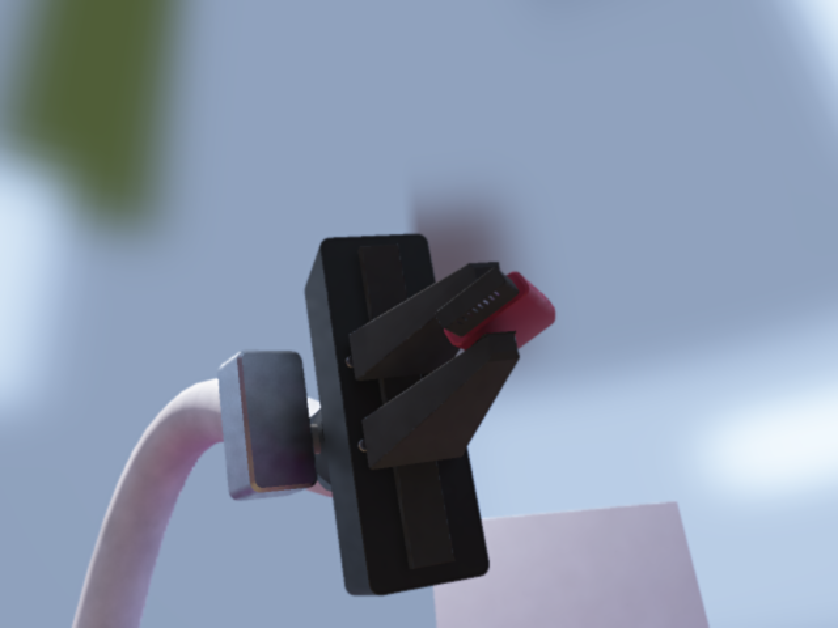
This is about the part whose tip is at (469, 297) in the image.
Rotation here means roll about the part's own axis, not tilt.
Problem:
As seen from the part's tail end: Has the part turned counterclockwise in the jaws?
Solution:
no

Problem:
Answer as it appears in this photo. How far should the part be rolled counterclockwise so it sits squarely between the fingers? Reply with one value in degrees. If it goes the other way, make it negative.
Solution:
-22
